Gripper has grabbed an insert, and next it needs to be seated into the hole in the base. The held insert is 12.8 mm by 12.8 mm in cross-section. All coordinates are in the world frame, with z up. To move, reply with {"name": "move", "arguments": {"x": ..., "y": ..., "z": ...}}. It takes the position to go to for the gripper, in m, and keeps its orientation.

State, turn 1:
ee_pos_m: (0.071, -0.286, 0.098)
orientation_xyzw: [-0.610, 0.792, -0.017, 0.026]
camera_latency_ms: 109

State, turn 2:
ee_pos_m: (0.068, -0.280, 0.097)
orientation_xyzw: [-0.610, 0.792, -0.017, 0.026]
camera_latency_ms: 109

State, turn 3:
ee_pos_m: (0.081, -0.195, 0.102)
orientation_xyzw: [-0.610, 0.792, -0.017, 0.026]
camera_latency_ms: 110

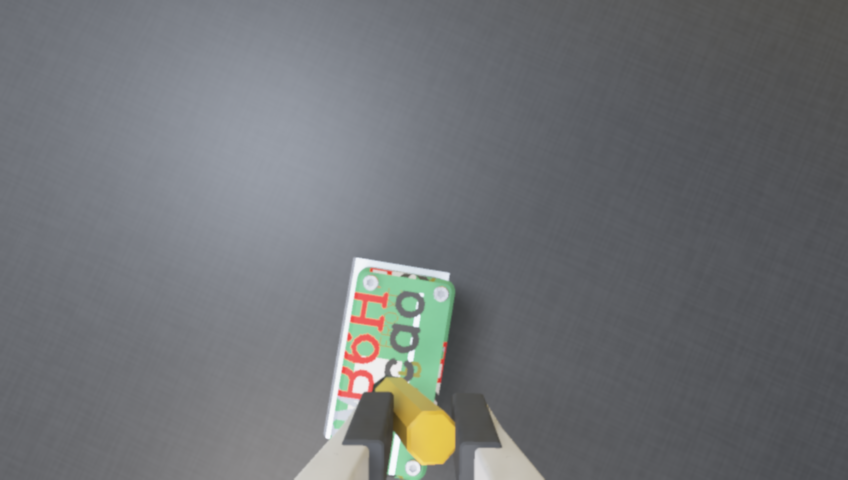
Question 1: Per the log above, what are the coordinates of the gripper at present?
(0.081, -0.195, 0.102)
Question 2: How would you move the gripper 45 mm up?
{"name": "move", "arguments": {"x": 0.081, "y": -0.195, "z": 0.147}}
